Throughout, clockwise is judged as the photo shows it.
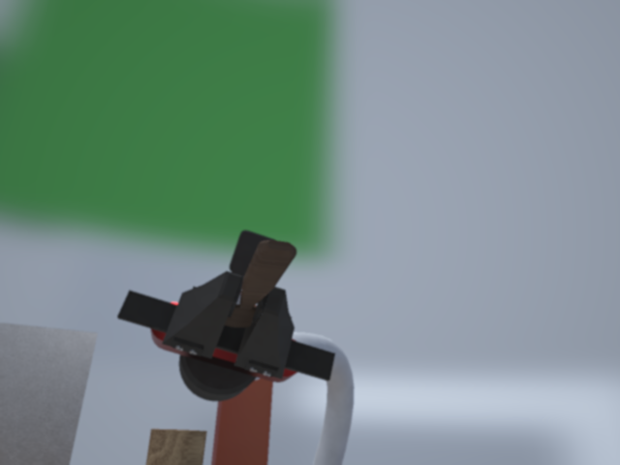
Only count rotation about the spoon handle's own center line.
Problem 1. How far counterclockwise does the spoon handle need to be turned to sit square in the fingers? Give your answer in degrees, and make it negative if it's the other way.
-12
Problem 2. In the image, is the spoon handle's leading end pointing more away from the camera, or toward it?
toward
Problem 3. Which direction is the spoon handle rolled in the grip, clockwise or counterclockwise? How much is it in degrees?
counterclockwise, 12 degrees
